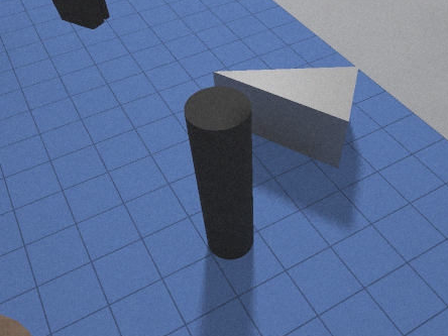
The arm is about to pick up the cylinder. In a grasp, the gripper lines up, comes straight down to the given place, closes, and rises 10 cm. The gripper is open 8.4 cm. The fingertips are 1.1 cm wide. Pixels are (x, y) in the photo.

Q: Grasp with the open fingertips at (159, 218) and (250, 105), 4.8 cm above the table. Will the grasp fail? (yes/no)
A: yes
